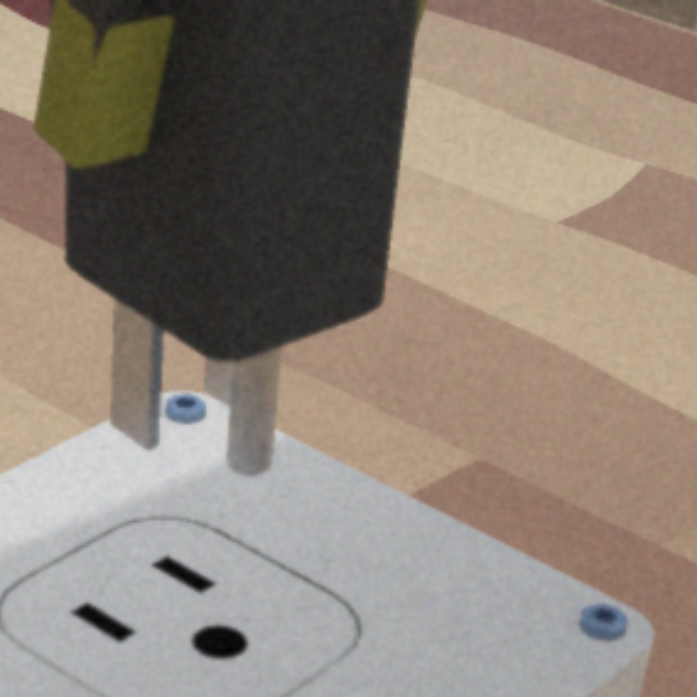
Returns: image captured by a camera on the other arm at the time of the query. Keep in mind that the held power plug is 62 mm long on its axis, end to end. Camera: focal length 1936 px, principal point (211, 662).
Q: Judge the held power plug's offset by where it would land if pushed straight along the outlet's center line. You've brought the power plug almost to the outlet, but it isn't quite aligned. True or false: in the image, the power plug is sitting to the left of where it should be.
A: False
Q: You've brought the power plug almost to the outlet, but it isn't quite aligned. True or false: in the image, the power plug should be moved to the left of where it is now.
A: True
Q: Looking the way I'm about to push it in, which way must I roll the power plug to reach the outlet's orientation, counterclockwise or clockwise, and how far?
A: Counterclockwise, 9°.
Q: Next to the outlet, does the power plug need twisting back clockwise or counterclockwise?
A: counterclockwise
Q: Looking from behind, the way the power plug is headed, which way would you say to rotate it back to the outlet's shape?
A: Counterclockwise.
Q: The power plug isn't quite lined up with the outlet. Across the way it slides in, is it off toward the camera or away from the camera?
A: away
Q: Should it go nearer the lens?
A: Yes
